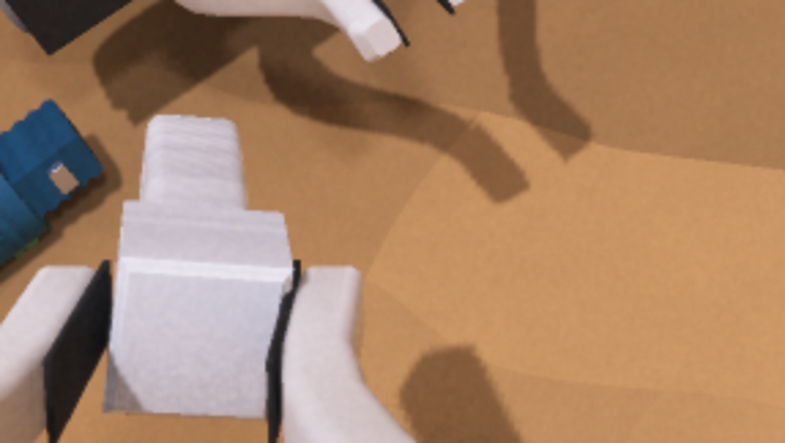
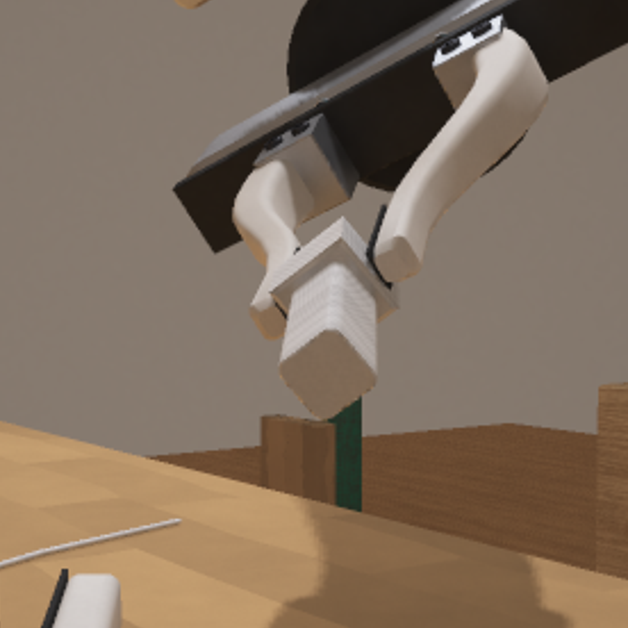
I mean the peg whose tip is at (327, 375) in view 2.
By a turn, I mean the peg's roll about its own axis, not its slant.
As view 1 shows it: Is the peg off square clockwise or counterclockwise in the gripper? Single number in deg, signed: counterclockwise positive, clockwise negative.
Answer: -9
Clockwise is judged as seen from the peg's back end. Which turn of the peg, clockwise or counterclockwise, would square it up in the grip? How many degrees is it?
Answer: 9° counterclockwise
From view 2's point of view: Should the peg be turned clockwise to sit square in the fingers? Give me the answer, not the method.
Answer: yes
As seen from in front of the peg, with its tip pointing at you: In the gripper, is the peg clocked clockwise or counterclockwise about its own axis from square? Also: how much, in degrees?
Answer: 9° counterclockwise
